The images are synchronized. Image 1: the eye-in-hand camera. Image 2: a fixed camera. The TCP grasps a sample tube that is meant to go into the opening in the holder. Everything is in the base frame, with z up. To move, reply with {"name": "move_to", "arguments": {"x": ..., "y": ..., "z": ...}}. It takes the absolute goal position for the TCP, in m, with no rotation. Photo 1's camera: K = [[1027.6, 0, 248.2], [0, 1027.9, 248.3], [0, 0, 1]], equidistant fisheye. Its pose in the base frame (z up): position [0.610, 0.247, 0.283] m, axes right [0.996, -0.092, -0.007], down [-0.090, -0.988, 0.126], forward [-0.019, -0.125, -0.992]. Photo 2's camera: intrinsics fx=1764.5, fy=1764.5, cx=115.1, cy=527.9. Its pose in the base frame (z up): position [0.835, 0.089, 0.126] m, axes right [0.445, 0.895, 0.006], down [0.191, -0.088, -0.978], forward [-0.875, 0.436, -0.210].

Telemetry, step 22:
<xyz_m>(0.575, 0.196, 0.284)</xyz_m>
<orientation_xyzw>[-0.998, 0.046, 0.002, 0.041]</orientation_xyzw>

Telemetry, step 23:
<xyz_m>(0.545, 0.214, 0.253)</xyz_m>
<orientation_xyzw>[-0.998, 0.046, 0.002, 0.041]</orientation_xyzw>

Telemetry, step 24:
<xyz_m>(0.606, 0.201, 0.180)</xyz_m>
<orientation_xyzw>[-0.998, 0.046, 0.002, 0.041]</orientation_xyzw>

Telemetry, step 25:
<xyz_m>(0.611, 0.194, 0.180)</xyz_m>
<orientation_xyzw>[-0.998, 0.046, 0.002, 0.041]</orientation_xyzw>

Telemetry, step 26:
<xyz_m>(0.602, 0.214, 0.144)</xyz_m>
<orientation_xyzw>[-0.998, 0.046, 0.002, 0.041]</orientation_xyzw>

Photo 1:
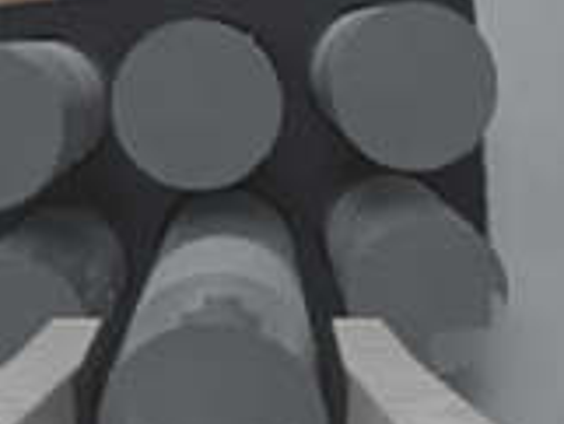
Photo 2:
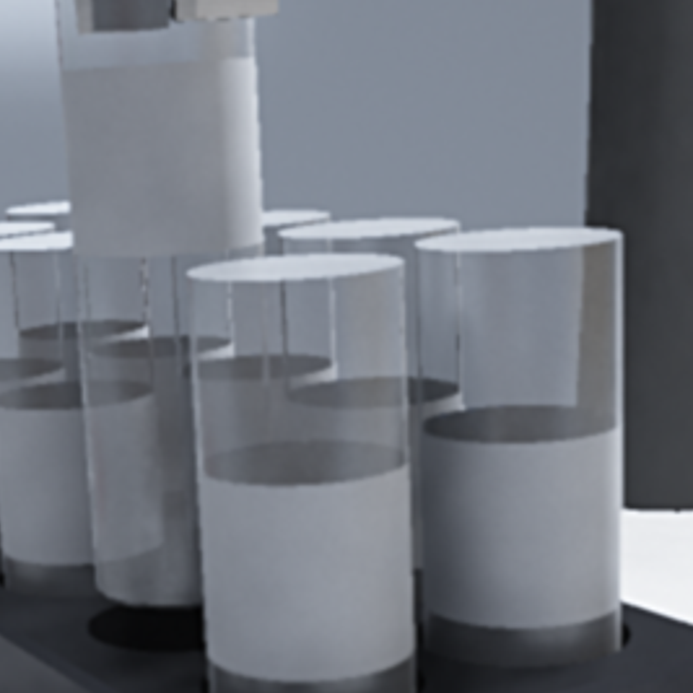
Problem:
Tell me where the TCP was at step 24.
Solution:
(0.606, 0.201, 0.180)
